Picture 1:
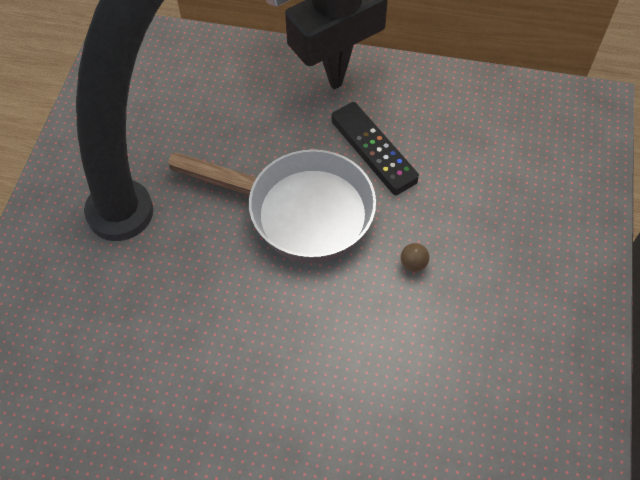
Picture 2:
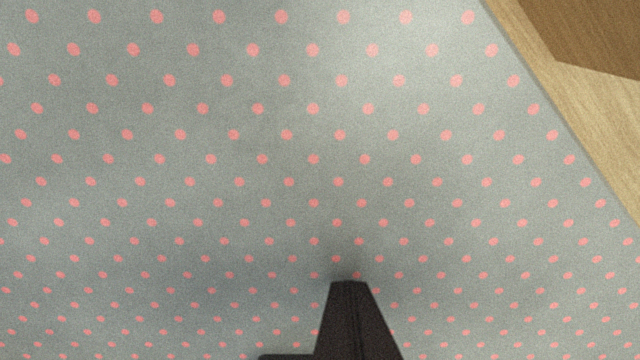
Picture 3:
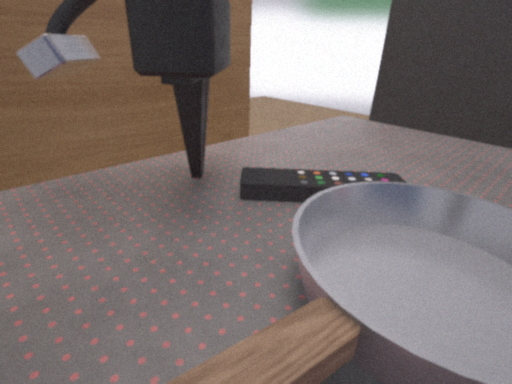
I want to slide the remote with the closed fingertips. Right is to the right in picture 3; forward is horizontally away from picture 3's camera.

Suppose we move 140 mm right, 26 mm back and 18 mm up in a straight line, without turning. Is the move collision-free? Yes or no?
No
